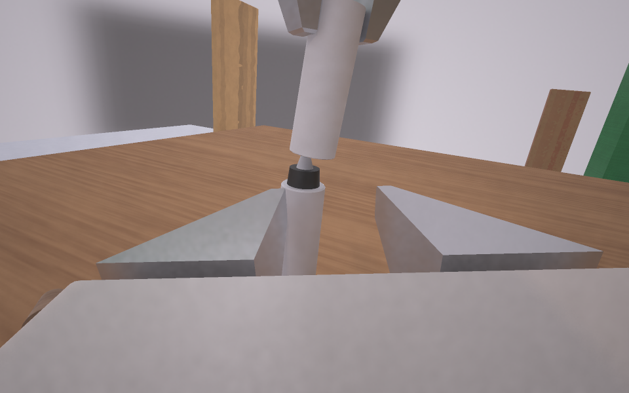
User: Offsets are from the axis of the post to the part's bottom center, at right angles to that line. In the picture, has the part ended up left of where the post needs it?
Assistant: No

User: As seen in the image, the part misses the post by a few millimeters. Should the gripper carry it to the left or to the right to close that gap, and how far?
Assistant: To the left, 3 mm

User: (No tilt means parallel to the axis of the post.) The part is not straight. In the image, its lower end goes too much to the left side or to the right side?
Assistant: left

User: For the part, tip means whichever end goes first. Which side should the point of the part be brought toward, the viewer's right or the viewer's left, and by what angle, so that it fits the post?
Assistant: The viewer's right, 5.2°

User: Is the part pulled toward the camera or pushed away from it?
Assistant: pulled
